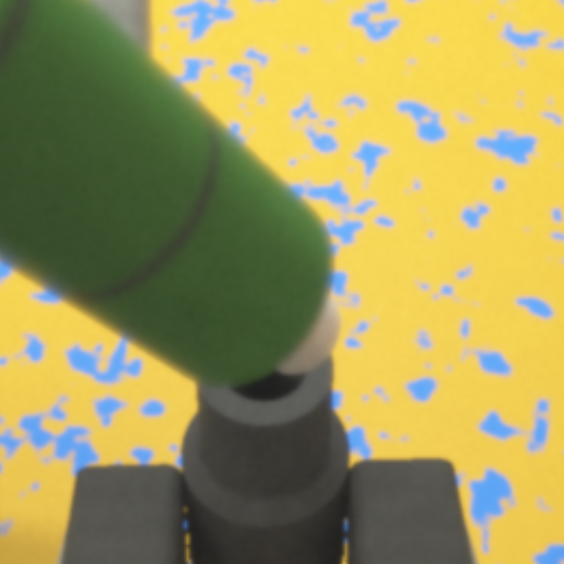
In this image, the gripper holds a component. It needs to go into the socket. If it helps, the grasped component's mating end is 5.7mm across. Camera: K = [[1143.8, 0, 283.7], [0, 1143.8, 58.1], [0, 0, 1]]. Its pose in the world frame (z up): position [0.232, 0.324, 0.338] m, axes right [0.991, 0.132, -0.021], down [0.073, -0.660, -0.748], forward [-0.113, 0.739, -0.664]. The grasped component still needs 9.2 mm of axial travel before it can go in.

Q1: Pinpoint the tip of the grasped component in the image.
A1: (302, 331)
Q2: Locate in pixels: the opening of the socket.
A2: (264, 366)
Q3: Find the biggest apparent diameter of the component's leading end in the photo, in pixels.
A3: 90
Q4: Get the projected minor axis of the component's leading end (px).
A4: 71
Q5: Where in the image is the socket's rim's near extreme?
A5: (263, 401)
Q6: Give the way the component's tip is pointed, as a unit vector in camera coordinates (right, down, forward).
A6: [0.49, 0.53, 0.69]
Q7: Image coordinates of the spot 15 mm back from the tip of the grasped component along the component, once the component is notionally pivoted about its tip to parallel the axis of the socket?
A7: (305, 151)
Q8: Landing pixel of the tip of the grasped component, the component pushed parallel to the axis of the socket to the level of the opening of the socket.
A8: (301, 422)
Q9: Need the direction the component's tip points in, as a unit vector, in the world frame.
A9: [0.45, 0.22, -0.87]
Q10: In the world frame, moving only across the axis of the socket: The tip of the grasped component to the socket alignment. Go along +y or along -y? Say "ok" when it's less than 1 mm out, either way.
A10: +y
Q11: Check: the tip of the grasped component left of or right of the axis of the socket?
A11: Right
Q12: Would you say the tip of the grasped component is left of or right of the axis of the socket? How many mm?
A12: 2.6 mm right
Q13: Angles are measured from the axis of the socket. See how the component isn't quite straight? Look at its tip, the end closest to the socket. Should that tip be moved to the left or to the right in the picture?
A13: Left
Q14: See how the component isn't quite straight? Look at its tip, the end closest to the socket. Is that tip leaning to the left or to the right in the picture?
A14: Right
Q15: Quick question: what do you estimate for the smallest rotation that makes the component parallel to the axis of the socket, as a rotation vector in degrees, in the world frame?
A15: [-19, 27, -3]
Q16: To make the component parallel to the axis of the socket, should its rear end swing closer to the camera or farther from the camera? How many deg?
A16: 16° farther
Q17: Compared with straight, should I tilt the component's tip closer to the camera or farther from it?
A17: Closer to the camera.
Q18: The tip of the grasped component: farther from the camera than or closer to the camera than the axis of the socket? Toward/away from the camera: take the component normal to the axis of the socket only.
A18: Closer
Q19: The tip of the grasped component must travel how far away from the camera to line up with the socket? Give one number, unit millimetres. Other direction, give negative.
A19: 4.8
